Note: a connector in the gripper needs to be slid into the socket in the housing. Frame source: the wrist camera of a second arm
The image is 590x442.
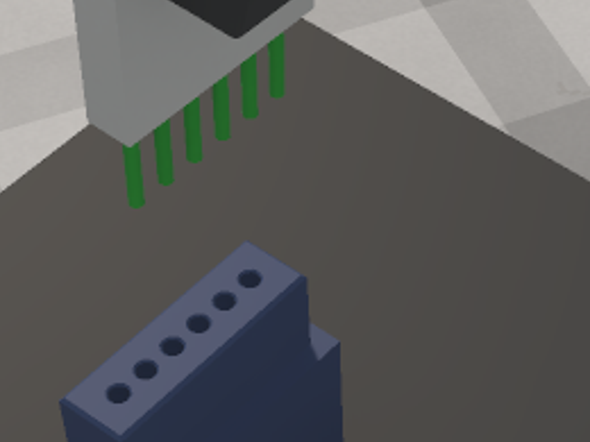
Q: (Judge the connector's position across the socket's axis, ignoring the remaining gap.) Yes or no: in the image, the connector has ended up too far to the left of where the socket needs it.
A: No

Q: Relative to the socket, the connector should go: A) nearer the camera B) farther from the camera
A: A

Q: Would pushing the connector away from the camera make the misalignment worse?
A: Yes

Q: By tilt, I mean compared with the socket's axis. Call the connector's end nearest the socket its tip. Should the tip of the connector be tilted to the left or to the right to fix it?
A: The tip should be tilted to the right.

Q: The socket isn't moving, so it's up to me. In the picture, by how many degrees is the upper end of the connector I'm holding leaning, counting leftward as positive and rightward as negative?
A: -2°
